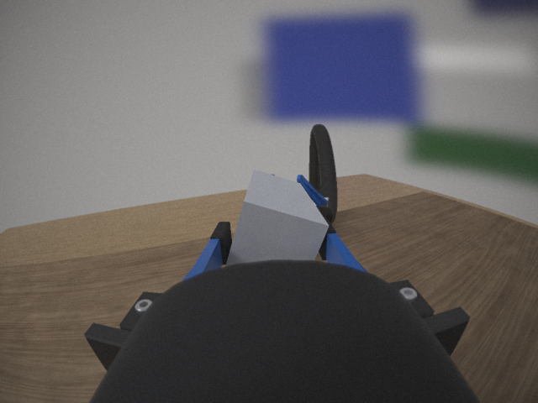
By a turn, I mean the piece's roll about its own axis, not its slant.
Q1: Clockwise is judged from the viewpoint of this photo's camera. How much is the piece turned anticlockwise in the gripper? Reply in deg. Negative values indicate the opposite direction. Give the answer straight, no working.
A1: -20
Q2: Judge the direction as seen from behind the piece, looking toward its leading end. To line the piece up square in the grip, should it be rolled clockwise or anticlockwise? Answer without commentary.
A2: Anticlockwise
